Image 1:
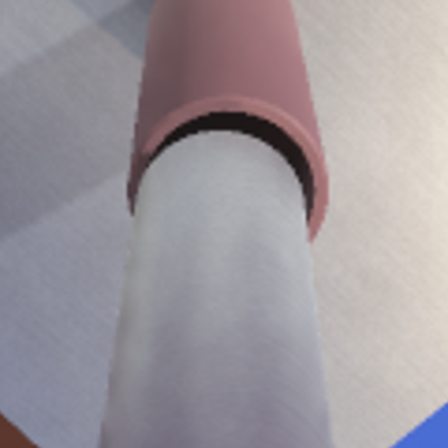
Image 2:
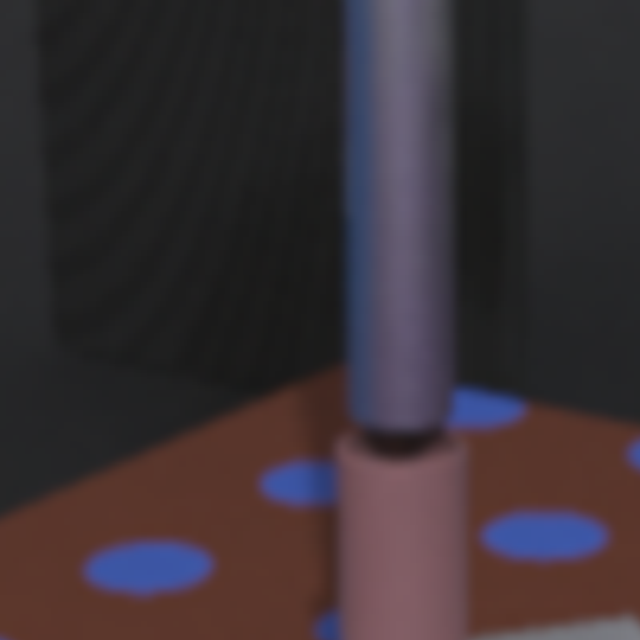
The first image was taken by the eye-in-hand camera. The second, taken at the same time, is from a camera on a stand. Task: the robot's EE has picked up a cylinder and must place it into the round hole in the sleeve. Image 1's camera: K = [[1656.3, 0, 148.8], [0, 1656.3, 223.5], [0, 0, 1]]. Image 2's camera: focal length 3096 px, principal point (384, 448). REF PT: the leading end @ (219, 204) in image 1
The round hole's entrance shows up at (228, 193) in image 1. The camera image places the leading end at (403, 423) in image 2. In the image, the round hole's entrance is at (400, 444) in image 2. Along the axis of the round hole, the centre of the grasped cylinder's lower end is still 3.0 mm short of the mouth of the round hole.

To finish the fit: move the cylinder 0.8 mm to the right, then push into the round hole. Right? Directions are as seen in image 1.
Yes. It's already straight, so go ahead.
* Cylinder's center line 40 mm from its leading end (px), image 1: (216, 395)
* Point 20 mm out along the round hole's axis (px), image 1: (230, 274)
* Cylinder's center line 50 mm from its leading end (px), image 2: (400, 97)
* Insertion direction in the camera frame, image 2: [0.02, 0.94, 0.34]
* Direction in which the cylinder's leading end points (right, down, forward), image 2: [0.01, 0.94, 0.33]
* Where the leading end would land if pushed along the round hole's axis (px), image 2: (403, 442)
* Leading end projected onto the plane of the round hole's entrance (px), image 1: (219, 193)
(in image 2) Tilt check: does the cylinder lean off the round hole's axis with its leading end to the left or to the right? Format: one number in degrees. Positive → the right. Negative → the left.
-0.5
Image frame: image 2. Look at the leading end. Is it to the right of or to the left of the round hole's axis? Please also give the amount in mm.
Right, 0.4 mm
